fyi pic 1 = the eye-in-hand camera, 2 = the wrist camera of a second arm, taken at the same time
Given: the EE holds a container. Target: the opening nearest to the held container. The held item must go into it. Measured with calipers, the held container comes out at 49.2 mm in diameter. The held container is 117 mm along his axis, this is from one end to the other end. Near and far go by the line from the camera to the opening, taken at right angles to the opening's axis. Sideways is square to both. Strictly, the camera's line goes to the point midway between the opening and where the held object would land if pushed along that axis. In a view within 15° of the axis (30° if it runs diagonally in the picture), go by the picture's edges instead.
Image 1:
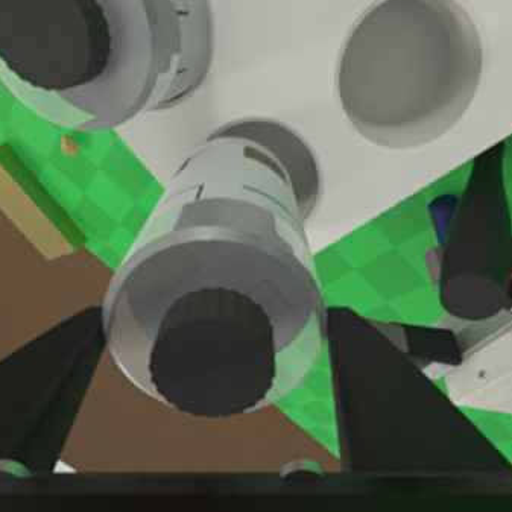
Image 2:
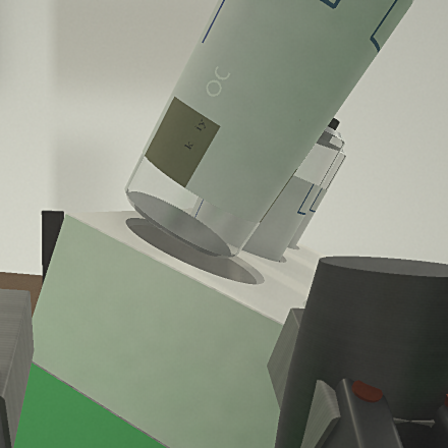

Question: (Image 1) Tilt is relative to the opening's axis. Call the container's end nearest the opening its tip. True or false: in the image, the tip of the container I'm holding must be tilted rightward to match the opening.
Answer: True
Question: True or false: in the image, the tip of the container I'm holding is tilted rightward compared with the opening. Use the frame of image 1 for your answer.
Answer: False
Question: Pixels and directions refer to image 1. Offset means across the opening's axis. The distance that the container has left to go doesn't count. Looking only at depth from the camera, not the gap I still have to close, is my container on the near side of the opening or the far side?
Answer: It's on the far side.
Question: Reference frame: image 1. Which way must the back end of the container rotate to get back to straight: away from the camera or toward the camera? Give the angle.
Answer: Away from the camera, 6°
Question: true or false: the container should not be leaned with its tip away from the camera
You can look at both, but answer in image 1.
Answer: true
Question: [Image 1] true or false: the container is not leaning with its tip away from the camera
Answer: false
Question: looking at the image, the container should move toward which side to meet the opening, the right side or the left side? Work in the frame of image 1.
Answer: the right side
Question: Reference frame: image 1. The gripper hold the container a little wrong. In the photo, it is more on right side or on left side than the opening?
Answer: Left side
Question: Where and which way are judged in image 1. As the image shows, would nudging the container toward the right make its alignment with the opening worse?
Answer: No
